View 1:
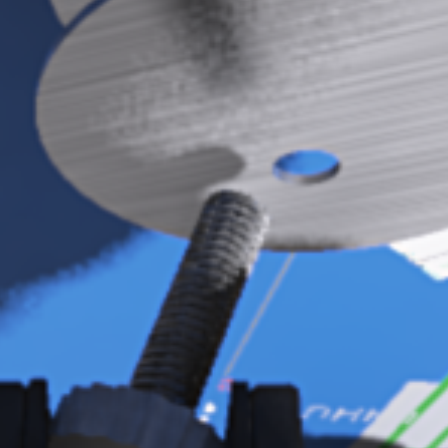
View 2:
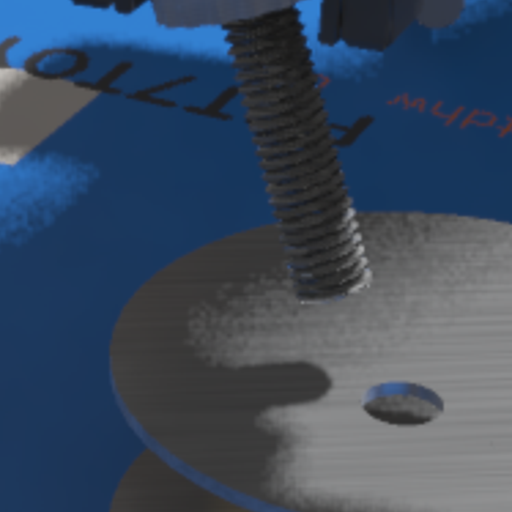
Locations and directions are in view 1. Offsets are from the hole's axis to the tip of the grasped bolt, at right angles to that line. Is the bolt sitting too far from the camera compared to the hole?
No
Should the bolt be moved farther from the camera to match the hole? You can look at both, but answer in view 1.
Yes
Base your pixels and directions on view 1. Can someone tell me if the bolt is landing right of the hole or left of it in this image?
It's landing left of it.
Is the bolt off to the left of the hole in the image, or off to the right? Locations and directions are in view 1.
It's off to the left.
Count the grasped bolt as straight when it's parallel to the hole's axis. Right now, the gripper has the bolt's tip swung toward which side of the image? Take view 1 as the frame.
Right
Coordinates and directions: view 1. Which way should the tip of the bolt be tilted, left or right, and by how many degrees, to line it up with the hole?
Left, 19 degrees
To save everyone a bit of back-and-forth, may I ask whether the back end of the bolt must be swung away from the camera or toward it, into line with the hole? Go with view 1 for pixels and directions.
Away
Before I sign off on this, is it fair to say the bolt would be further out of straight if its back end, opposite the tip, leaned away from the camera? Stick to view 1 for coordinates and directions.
No
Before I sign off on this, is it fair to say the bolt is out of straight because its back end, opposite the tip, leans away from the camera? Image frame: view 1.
No
